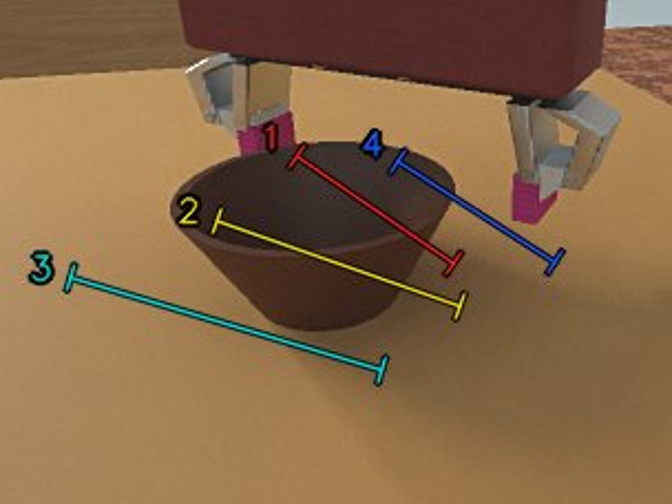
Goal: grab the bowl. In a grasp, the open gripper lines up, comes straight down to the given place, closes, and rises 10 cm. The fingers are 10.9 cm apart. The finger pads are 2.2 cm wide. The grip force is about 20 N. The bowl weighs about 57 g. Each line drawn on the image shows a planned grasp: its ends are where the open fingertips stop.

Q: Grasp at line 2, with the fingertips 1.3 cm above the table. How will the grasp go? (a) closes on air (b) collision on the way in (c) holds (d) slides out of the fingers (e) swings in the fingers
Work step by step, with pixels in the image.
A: Open fingertips: (217, 221) and (459, 306)
Way in: clear.
The fingers overlap it by 2.6 cm from their tips.
Width at the pads: 8.7 cm
Once gripped, the pads press on it about 5° from head-on.
Weight: about 57 g
Center of mass: (324, 246), 0.1 cm horizontally from the middle of where it's gripped
The pads can hold that.
Answer: c
